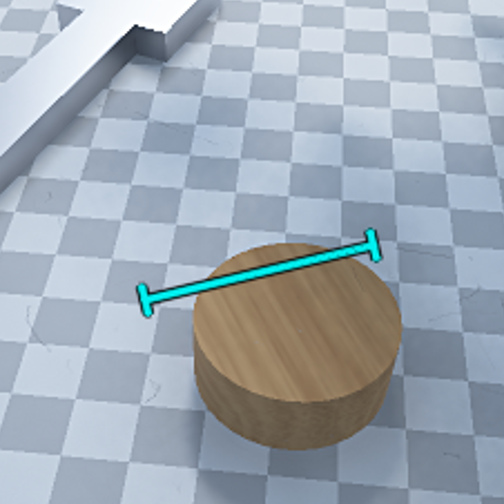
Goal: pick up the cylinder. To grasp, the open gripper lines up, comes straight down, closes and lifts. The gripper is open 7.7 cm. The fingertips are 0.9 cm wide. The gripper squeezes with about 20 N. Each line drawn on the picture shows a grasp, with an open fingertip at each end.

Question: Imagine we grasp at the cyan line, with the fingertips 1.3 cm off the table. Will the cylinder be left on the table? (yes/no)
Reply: yes
